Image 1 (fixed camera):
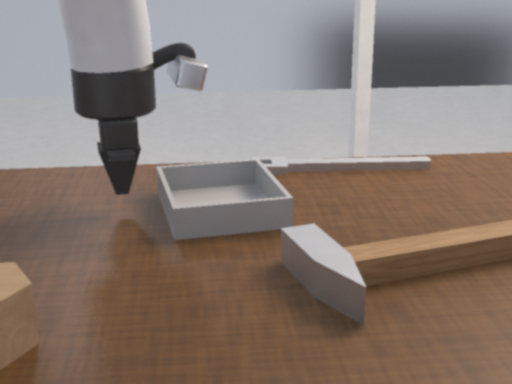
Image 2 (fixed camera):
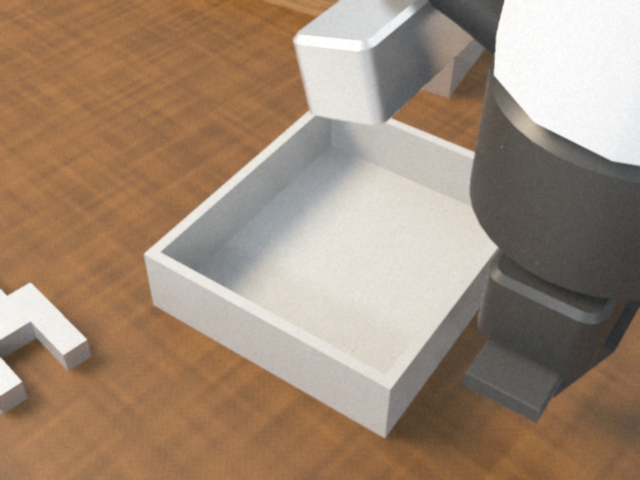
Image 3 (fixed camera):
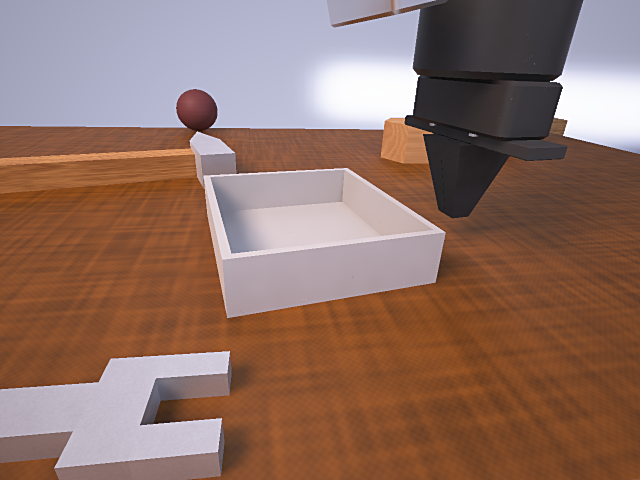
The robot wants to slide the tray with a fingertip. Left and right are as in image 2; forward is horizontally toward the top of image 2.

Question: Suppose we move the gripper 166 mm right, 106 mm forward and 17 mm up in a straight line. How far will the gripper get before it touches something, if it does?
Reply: About 191 mm
